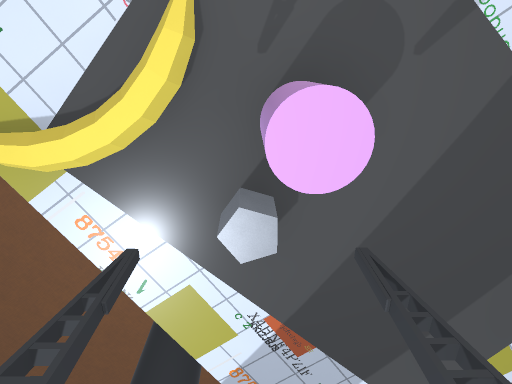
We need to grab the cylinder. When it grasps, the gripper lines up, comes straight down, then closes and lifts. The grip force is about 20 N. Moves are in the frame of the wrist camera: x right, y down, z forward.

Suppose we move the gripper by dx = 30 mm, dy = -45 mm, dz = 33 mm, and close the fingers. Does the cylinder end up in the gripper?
Yes.

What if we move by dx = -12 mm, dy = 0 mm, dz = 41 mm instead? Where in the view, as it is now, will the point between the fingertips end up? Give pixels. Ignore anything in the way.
(224, 237)

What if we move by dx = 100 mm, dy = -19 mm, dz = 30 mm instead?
(468, 197)

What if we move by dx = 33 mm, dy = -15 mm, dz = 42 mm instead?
(316, 206)

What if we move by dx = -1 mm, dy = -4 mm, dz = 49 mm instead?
(248, 227)
